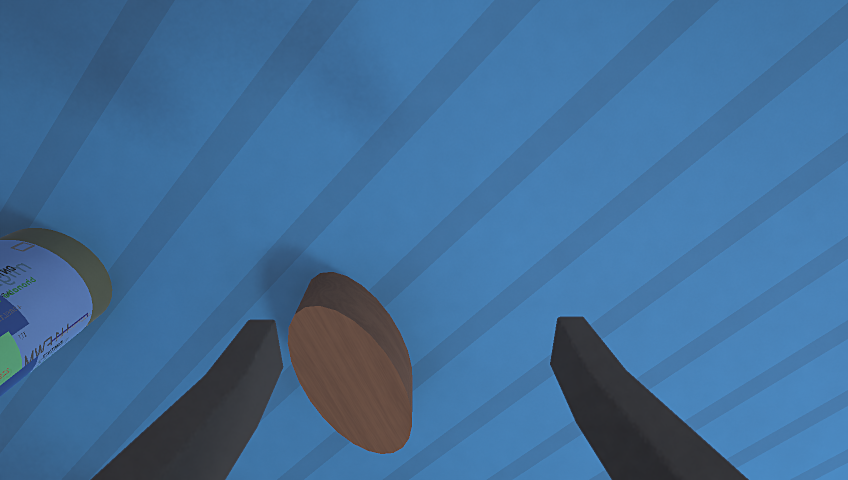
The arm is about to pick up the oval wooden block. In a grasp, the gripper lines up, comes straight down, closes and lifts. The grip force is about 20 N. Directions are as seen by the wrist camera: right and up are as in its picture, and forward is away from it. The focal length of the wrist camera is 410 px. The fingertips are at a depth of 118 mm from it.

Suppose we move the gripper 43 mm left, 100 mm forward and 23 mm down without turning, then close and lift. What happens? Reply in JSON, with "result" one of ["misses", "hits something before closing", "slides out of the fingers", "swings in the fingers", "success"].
{"result": "success"}
